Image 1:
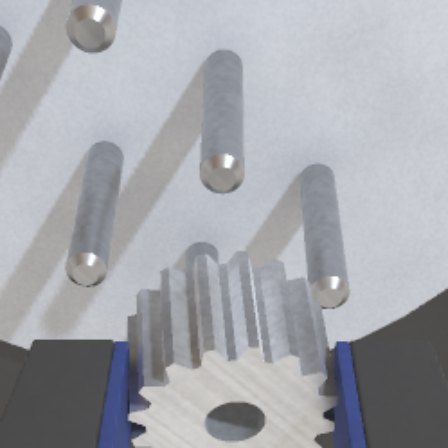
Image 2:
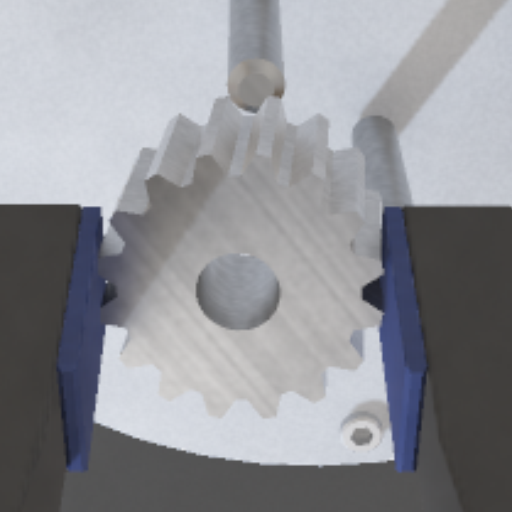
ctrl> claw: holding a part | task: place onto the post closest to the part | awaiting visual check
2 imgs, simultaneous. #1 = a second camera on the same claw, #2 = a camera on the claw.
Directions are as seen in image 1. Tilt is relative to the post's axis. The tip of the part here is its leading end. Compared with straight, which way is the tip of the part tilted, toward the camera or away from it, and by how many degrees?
Toward the camera, 5°
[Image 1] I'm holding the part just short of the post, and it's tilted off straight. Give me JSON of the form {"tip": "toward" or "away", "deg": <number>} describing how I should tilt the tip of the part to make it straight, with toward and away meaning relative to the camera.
{"tip": "away", "deg": 5}
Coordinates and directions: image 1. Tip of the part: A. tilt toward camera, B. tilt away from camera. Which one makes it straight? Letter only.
B
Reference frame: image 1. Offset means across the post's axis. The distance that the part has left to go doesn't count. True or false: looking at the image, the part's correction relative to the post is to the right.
False
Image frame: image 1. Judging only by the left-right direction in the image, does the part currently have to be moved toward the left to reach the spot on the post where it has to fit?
Yes
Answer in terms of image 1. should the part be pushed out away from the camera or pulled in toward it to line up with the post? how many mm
pulled in toward the camera, 0.7 mm
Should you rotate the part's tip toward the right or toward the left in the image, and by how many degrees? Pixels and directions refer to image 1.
Toward the right, 5°
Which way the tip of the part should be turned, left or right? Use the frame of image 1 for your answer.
It should be turned to the right.
